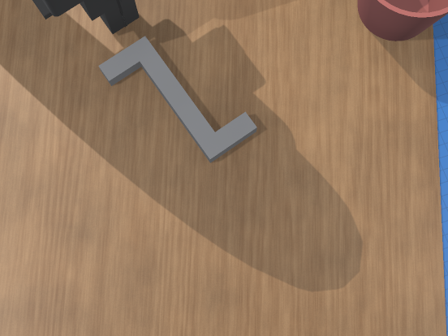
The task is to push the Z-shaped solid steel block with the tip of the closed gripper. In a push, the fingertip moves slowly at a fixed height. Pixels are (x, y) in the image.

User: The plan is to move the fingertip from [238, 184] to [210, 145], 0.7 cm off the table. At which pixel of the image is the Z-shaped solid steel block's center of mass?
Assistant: [177, 98]

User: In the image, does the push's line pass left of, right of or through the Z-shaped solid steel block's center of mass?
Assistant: Through it

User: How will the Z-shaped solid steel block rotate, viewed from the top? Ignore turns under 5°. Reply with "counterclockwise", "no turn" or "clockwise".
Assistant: no turn
